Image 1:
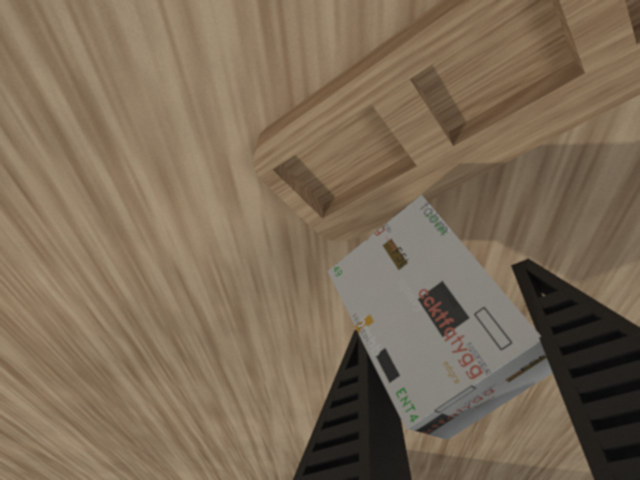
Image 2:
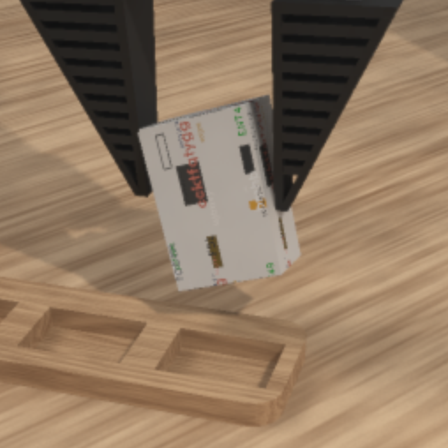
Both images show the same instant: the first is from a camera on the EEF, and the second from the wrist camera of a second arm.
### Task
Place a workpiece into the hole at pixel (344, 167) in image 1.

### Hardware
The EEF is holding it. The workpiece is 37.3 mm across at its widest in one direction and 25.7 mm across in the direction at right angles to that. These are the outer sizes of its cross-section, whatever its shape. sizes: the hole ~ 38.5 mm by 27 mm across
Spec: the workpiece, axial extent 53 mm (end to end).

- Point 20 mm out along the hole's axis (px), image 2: (220, 305)

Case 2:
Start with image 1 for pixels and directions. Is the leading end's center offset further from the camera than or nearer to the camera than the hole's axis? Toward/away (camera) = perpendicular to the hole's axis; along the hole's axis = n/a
Further

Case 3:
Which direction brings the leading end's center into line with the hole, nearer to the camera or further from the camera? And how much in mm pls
Nearer, 21.8 mm
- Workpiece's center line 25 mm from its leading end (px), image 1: (430, 308)

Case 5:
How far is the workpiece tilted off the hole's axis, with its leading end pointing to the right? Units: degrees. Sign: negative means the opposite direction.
-21
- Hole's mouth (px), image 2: (221, 356)
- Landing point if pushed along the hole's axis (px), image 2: (240, 318)
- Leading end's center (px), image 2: (240, 273)
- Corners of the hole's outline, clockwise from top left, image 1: (272, 169), (371, 104), (417, 166), (322, 218)
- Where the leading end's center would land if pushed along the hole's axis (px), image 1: (387, 214)
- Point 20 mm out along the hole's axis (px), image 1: (345, 208)
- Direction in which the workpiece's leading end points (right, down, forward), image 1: [-0.34, -0.66, 0.67]
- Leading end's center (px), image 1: (392, 250)

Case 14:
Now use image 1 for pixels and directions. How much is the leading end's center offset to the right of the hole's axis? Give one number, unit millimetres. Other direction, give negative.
13.3

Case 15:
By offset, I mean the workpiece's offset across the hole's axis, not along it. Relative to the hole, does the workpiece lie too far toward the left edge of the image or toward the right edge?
It lies too far toward the right edge.
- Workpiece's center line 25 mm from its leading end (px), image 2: (223, 200)
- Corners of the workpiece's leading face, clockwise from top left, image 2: (178, 291), (204, 271), (300, 255), (281, 275)
